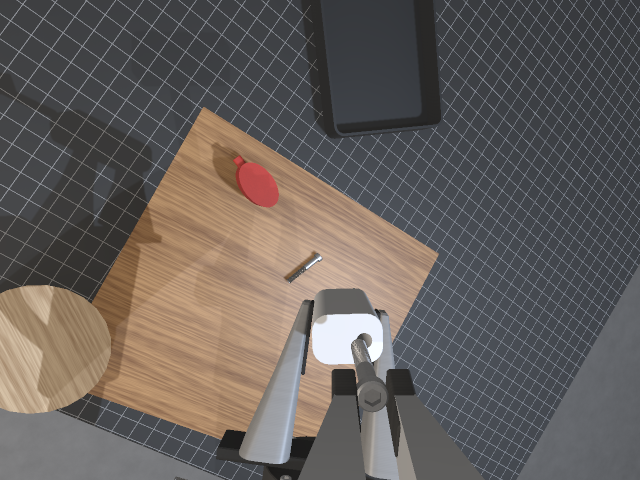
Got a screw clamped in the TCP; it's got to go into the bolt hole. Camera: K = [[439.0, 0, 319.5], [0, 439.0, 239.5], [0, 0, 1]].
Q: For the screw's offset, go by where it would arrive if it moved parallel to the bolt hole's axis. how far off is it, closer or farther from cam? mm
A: closer, 3 mm

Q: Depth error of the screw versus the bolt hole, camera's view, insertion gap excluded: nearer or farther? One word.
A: nearer

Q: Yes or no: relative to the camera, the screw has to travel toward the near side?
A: No

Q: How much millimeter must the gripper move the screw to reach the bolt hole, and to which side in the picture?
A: 3 mm to the right
